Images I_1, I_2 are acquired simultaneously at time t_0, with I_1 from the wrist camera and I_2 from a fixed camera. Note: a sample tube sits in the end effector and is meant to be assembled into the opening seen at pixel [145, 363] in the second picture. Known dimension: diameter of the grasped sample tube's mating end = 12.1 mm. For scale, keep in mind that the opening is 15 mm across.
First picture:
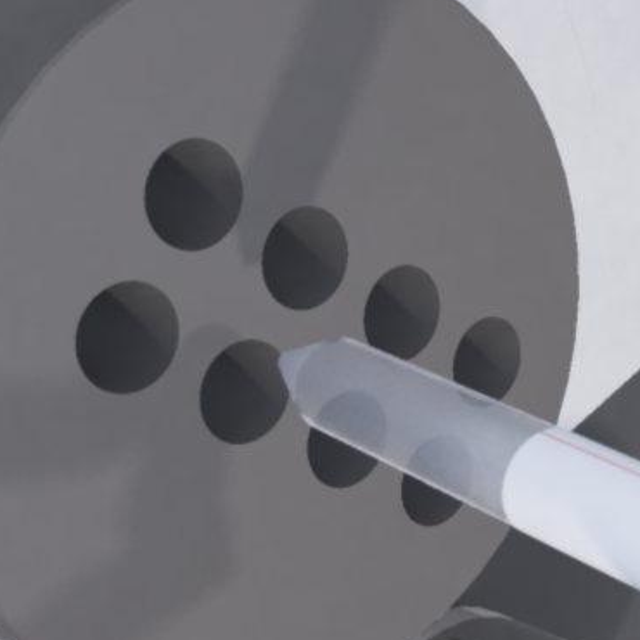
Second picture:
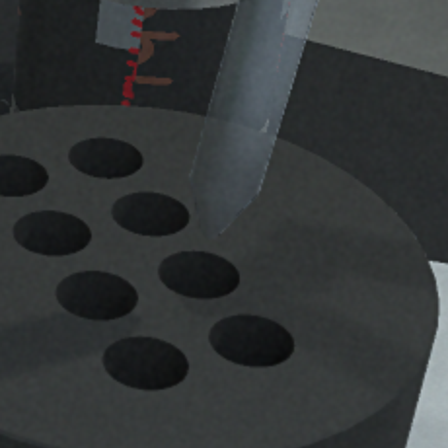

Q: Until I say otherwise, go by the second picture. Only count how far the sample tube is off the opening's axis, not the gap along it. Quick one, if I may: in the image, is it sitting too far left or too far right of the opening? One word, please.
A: right

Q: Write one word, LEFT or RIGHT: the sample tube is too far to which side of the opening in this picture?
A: RIGHT

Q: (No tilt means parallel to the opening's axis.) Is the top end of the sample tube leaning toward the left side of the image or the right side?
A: Right side

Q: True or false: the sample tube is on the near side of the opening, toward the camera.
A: False
